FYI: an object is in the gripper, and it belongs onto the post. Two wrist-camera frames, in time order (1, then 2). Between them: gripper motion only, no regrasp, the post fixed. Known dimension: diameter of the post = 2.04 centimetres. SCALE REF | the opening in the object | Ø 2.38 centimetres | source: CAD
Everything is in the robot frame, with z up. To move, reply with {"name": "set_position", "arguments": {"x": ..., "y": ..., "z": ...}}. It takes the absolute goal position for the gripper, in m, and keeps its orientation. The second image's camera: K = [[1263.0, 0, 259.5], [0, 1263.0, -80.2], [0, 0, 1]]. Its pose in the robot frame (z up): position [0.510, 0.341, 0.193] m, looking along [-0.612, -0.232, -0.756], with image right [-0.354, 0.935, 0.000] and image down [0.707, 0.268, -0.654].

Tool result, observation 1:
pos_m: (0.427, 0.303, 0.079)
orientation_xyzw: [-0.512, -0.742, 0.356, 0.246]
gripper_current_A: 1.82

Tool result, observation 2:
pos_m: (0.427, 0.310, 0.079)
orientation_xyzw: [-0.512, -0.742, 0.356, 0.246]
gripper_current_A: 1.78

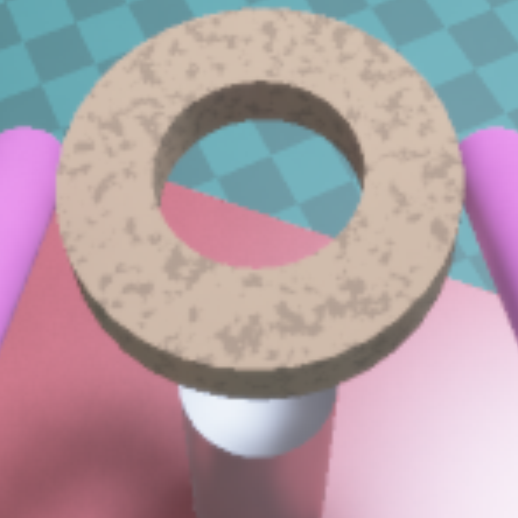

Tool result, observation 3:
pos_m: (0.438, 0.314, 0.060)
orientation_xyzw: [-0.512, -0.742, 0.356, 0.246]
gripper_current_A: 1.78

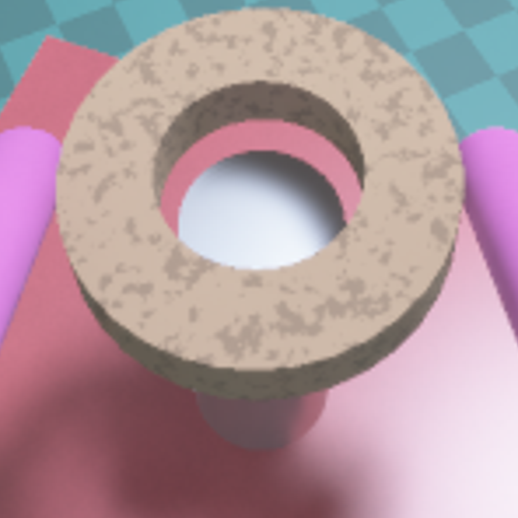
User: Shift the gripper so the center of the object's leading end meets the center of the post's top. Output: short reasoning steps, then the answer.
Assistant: Now at (0.438, 0.314, 0.060)
Move by (-0.001, 0.000, -0.007)
x: 0.438 - 0.001 = 0.437
y: 0.314 + 0.000 = 0.314
z: 0.060 - 0.007 = 0.053
=> {"name": "set_position", "arguments": {"x": 0.437, "y": 0.314, "z": 0.053}}
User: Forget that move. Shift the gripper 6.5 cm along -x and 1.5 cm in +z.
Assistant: {"name": "set_position", "arguments": {"x": 0.373, "y": 0.314, "z": 0.075}}
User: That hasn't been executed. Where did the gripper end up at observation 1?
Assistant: (0.427, 0.303, 0.079)
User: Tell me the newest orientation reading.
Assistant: [-0.512, -0.742, 0.356, 0.246]
